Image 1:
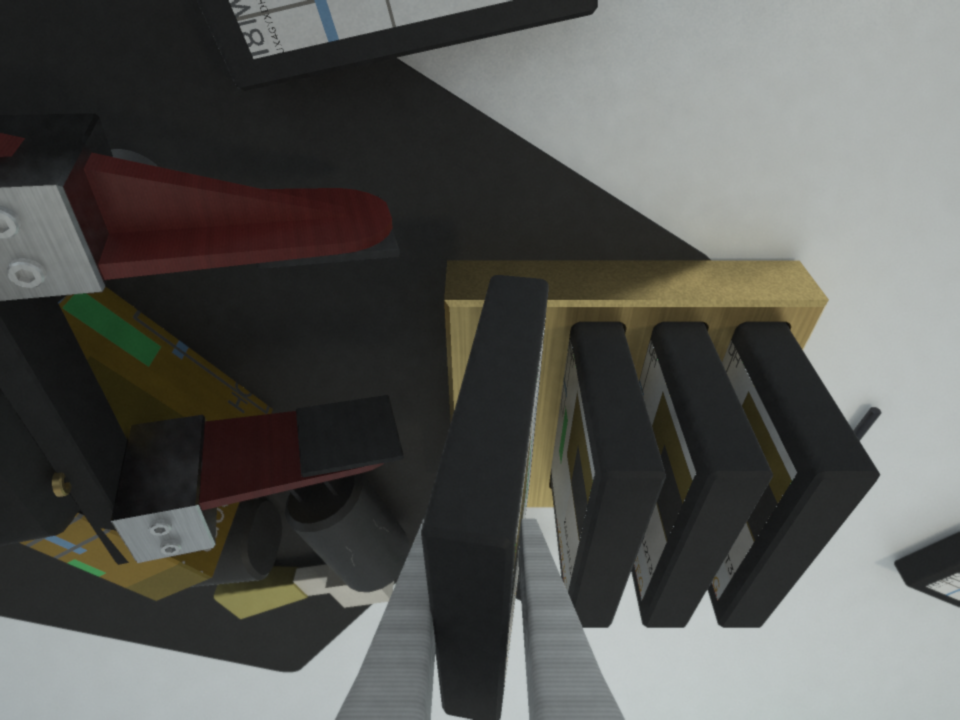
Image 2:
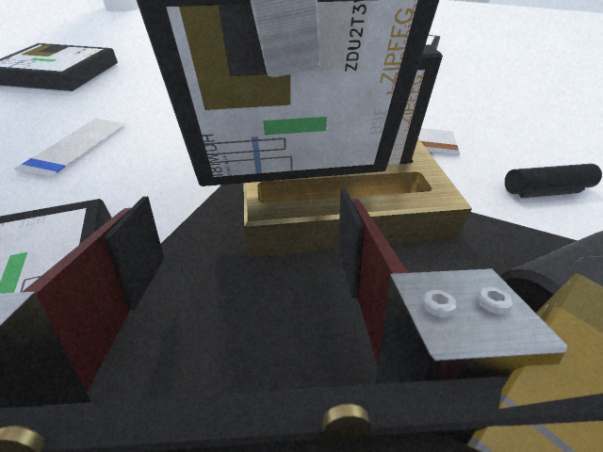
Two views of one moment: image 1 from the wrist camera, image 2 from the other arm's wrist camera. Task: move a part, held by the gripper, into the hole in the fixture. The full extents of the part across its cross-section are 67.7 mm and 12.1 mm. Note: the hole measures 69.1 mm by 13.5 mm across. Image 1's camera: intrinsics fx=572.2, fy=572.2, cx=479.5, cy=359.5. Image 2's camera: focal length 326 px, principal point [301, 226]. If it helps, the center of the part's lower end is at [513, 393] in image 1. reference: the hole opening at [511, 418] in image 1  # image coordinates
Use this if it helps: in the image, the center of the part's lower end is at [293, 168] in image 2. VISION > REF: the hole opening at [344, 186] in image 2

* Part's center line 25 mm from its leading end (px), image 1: [498, 476]
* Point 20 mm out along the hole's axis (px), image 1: [514, 477]
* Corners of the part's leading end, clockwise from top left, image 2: [202, 166], [376, 152], [383, 171], [201, 186]
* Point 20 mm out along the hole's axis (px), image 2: [351, 141]
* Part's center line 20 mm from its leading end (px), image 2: [293, 122]
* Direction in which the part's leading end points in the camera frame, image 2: [-0.02, 0.59, 0.81]
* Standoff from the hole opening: 10.5 mm
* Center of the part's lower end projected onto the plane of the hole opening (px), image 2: [293, 191]
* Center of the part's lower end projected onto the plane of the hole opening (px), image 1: [511, 363]

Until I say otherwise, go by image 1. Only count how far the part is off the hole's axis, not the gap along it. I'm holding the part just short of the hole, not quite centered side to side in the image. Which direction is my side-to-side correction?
Leftward.

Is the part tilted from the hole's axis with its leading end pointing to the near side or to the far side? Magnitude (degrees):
2° to the far side

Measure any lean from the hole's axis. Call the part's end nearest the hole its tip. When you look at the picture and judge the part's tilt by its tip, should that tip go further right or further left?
The tip should go further left.

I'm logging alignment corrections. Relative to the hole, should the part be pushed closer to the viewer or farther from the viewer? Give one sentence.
It should be pushed farther from the viewer.

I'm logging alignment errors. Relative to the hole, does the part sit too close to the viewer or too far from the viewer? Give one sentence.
It sits too close to the viewer.

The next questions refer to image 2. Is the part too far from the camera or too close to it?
Too close to the camera, by 5.2 mm.

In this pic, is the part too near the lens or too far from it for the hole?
Too near

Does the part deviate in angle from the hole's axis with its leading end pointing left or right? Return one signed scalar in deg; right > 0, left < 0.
-1
